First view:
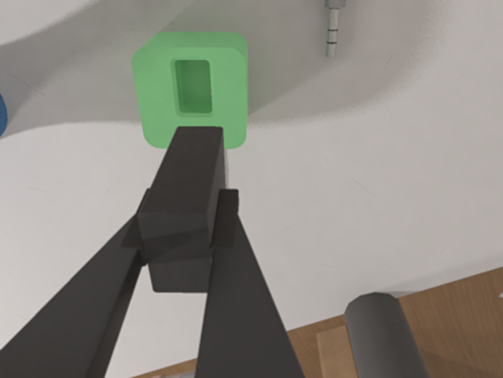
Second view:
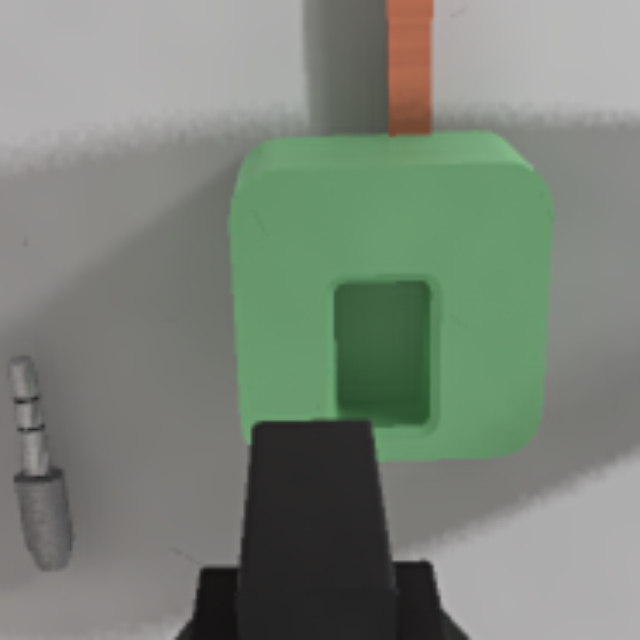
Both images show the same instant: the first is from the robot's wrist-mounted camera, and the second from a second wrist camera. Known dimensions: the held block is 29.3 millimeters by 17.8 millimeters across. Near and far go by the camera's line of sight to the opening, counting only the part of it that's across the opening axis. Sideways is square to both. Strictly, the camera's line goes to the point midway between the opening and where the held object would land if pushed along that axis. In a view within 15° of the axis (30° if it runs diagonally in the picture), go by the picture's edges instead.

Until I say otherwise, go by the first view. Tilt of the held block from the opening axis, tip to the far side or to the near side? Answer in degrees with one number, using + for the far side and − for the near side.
0
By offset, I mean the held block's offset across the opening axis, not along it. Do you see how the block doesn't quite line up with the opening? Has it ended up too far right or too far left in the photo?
It's ended up too far right.
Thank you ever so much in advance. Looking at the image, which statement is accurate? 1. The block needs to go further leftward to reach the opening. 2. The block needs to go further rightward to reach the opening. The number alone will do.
1
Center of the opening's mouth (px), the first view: (193, 88)
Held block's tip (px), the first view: (202, 160)
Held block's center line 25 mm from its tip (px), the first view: (193, 195)
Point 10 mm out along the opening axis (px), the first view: (191, 94)
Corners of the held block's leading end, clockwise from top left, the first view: (176, 125), (223, 126), (226, 191), (183, 191)
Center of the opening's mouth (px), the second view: (383, 359)
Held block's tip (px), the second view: (314, 511)
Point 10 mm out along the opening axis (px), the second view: (386, 373)
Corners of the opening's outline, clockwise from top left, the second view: (333, 285), (432, 282), (430, 428), (336, 431)
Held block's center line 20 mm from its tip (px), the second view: (316, 568)
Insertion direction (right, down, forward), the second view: [0.00, -0.46, 0.89]
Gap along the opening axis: 84 mm
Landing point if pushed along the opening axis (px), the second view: (310, 353)
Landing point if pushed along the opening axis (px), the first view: (219, 91)
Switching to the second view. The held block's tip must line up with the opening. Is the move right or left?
Right
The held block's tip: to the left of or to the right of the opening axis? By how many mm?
15 mm left
